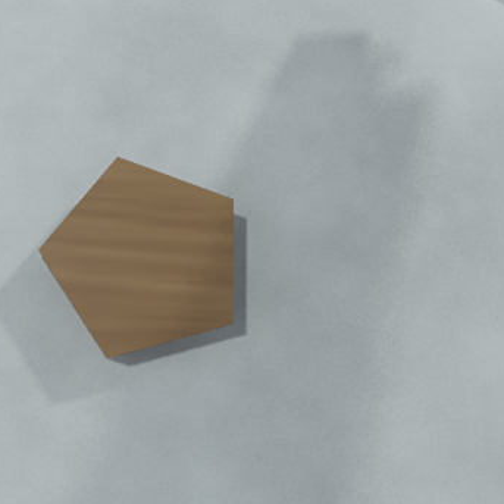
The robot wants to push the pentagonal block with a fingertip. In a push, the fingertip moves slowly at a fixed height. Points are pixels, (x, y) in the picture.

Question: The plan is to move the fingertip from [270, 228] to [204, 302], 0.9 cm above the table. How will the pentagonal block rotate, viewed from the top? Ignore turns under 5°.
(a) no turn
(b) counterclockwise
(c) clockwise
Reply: c
